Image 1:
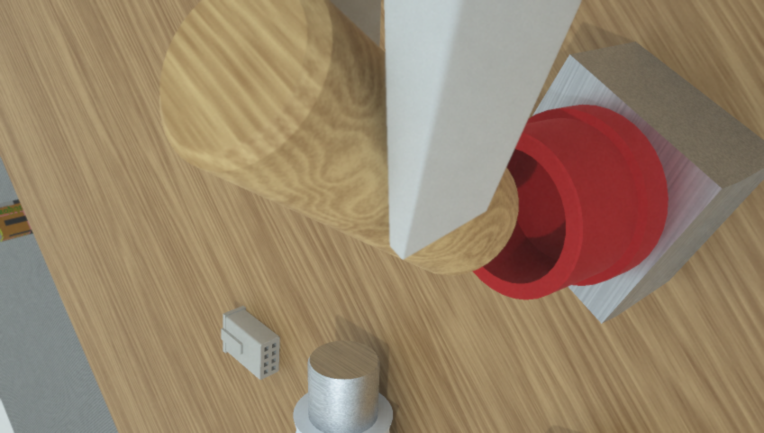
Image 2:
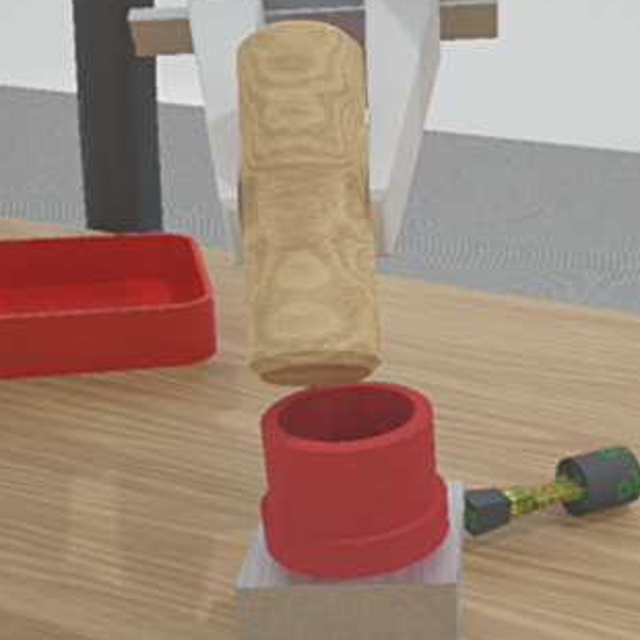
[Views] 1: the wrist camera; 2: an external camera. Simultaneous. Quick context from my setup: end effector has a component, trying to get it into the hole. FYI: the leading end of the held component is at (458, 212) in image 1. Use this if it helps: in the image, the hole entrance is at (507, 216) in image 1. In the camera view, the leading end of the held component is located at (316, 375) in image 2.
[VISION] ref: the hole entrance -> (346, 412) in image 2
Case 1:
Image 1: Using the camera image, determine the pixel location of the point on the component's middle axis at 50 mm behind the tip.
(317, 118)

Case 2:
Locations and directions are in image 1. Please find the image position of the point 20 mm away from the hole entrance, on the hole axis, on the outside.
(435, 238)

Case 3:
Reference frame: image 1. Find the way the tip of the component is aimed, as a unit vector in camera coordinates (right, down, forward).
[0.48, 0.25, 0.84]

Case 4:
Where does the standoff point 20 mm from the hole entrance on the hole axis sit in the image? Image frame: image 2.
(337, 316)

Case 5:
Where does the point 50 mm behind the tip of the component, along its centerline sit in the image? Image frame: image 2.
(303, 132)

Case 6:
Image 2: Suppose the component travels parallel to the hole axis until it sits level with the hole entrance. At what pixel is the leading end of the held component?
(320, 416)

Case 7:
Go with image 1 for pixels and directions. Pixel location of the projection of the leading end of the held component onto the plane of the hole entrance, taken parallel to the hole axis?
(488, 204)

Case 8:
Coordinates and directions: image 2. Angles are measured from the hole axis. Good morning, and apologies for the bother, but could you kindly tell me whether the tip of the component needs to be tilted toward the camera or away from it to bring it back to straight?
Away

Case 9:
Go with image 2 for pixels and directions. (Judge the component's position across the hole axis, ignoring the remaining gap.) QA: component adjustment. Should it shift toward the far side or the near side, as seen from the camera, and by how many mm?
Far side, 0.7 mm

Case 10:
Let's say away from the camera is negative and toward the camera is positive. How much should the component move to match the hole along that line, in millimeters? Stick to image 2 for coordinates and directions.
-0.7 mm

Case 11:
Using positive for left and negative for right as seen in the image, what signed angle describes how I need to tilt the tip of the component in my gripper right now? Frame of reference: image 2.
-2°

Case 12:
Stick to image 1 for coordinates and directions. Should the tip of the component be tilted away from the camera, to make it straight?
No

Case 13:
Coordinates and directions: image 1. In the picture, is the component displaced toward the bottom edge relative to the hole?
No

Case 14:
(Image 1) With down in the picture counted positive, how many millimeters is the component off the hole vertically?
-3.3 mm
